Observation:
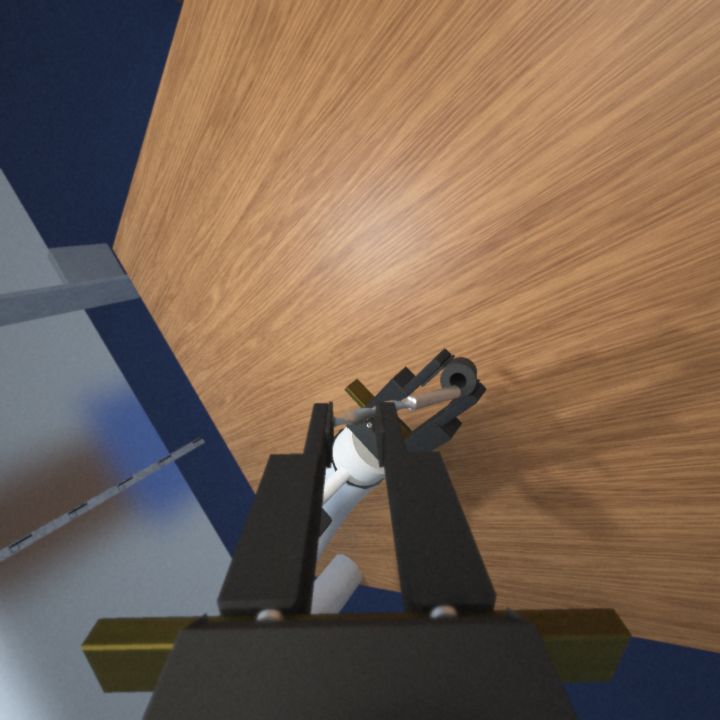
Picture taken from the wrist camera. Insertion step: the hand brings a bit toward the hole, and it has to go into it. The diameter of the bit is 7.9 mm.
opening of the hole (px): (457, 380)
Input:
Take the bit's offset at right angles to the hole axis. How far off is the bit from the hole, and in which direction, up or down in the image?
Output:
6.3 mm down
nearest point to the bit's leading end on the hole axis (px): (457, 381)
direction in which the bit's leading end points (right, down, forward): [0.79, -0.11, 0.61]
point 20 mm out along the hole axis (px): (455, 387)
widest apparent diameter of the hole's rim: 17 px
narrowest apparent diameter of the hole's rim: 16 px
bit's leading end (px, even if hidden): (455, 391)
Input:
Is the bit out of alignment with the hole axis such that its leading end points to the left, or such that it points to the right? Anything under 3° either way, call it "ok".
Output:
right
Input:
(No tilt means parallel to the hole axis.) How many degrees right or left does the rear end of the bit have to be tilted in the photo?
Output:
32° right.
